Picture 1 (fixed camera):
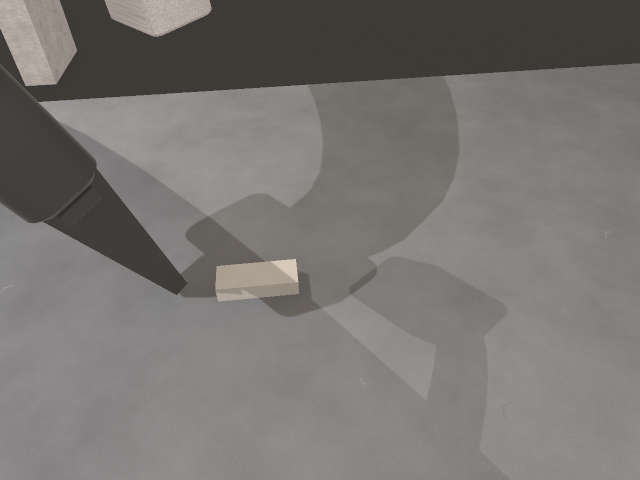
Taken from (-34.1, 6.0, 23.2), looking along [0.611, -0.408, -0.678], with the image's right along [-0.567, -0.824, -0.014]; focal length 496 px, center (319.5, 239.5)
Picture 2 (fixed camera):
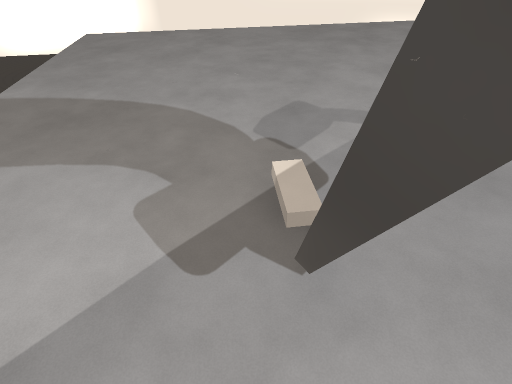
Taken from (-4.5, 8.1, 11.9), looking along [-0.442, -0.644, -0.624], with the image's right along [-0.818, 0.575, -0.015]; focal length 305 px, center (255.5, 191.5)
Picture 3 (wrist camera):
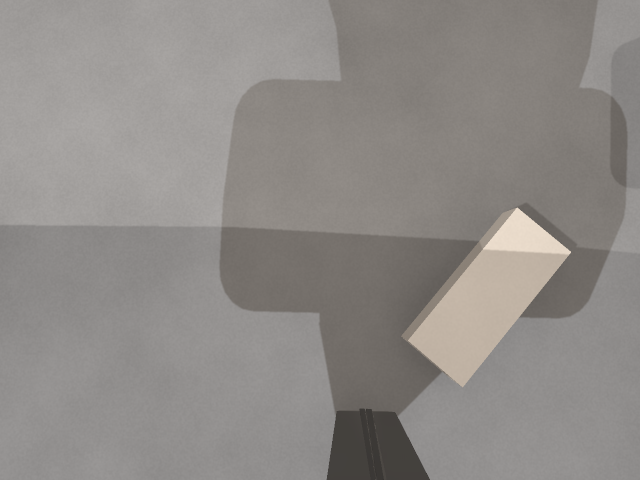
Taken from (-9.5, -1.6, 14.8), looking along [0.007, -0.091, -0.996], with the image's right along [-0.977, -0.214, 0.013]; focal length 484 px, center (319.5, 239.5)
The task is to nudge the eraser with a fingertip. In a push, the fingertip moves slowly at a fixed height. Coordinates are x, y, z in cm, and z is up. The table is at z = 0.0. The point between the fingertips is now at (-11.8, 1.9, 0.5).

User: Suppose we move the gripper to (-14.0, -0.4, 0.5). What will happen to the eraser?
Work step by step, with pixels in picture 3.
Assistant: The push goes from (364, 422) to (455, 360).
In picture 3, it goes mostly right.
The center of mass is at (483, 295).
The push's line passes below the center of mass.
Pushing right, below the center of mass, turns it counterclockwise.
Answer: It slides, and turns counterclockwise by about 15° (seen from above).

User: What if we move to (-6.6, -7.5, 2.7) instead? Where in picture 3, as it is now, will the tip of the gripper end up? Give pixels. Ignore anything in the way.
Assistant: (253, 40)

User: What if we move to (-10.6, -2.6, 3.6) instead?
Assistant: (368, 254)

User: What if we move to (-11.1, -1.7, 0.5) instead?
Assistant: (369, 292)
